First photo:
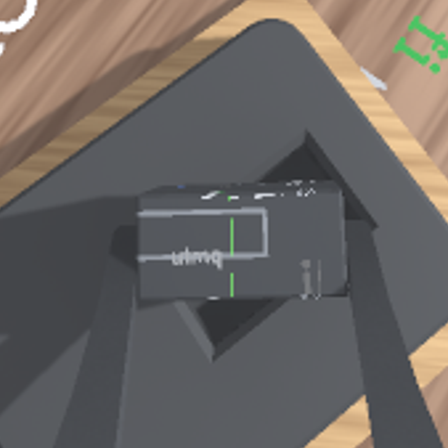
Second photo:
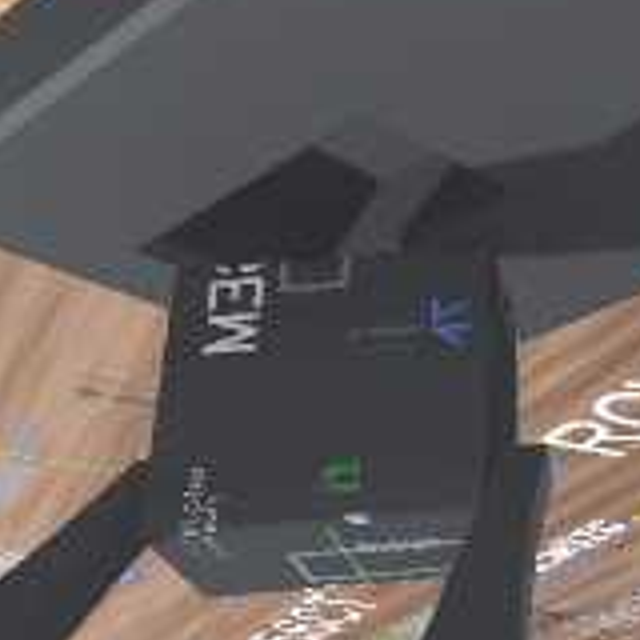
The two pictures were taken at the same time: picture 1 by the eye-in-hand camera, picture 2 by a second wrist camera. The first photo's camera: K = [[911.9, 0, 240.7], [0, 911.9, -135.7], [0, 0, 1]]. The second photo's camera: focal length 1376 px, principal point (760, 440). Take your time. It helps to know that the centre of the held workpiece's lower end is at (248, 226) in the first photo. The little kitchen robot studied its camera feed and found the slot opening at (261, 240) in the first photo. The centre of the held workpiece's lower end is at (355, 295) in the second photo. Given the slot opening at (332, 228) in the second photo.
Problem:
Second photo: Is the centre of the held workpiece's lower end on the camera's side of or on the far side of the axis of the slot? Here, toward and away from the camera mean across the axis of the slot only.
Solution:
far side

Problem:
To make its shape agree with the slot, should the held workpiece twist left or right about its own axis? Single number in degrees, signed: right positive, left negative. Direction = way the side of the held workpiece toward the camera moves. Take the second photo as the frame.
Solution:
-34.8

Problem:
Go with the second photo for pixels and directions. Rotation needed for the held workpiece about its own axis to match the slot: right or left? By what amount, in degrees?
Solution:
34.8° left

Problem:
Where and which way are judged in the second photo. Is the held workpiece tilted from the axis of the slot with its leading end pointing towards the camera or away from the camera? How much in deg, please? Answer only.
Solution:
6.8° away

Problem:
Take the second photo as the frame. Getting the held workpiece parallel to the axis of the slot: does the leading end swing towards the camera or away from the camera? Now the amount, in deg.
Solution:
6.8° towards
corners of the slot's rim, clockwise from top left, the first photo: (155, 257), (305, 140), (366, 224), (213, 348)
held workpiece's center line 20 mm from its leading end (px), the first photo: (244, 236)
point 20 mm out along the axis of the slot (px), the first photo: (260, 238)
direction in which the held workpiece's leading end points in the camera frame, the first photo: [0.05, 0.29, 0.96]
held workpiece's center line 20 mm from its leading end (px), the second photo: (344, 446)
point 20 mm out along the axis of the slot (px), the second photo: (321, 385)
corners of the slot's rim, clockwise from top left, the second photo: (155, 250), (368, 126), (514, 205), (303, 308)
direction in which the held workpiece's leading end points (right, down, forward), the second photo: [-0.08, -0.88, 0.46]
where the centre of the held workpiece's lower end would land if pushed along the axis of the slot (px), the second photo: (358, 237)
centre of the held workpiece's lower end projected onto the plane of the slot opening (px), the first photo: (249, 227)
